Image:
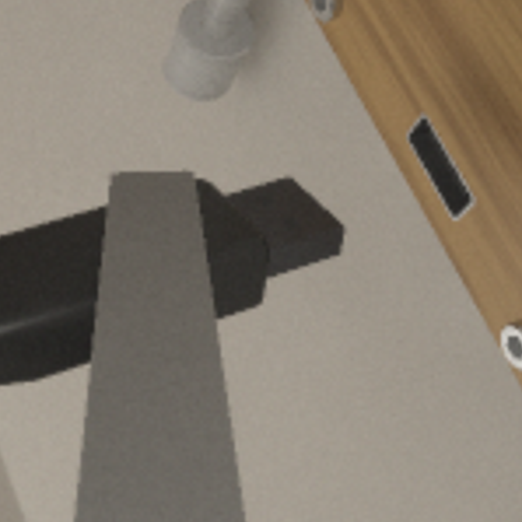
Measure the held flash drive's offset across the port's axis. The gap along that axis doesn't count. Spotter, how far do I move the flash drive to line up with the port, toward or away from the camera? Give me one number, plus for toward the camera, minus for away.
+3.2 mm
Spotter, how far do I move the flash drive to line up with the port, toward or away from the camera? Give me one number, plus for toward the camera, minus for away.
+3.2 mm
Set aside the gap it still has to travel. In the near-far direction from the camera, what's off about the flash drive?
It's too far from the camera.
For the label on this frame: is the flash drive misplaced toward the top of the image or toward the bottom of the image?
Bottom
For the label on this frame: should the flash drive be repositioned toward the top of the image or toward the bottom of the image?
Top
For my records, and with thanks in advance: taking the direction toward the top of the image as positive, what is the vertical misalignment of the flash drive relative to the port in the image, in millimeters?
-1.1 mm
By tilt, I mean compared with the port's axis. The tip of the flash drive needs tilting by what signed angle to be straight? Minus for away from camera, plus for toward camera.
+3.4°
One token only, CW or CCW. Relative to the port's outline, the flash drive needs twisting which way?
CW
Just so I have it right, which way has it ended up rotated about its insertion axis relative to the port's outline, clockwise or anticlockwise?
Anticlockwise
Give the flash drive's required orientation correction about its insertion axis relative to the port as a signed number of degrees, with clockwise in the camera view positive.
26.7°
